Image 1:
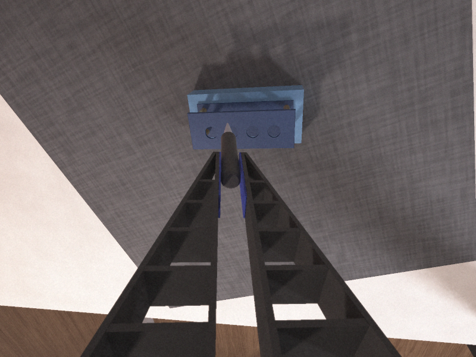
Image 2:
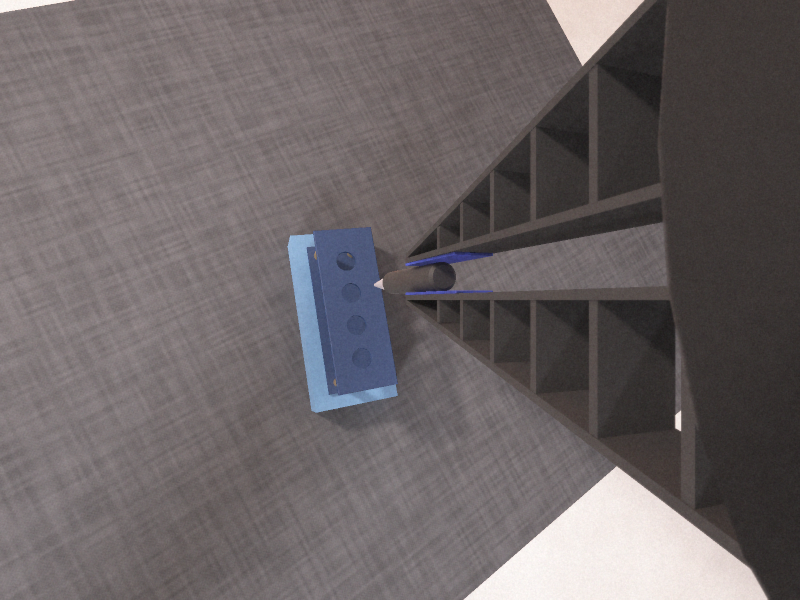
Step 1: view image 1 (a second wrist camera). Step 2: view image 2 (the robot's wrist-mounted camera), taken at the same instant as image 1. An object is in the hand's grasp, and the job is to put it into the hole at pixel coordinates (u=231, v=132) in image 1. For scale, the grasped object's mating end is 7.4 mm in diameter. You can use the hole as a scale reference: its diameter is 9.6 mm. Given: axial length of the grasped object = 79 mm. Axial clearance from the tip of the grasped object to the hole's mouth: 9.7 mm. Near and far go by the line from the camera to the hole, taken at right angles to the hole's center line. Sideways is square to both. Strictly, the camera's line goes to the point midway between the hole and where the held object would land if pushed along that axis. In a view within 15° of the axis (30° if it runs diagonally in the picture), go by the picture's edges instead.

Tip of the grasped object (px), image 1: x=227, y=123
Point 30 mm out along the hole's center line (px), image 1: x=224, y=147
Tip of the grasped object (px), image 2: x=375, y=285
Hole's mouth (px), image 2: x=351, y=292
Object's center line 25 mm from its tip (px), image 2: x=391, y=283
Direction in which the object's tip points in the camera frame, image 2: [-0.31, 0.00, 0.95]
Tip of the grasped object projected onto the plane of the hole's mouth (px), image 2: x=370, y=289
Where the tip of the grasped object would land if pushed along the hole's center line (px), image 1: x=229, y=119
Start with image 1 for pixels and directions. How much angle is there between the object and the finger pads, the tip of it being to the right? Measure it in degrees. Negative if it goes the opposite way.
0
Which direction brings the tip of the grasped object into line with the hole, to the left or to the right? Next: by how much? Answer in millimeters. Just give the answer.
Right, 5.4 mm
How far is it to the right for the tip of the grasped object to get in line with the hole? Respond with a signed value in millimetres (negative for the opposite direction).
5.4
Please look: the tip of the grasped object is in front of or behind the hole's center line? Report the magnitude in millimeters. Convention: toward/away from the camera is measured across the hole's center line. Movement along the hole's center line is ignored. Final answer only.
In front, 8.1 mm
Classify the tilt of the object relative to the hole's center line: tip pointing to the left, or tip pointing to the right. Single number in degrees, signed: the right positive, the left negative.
-10
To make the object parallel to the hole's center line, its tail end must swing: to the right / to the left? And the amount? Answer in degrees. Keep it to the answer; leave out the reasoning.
Left, 10 degrees
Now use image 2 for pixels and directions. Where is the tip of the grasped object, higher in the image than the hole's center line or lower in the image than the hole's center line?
Higher
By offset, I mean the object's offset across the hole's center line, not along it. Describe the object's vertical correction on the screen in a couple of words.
Move it down
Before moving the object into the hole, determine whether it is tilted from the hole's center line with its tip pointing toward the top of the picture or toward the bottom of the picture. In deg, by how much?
Up, 11 degrees
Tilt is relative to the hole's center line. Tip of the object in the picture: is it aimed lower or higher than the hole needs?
higher
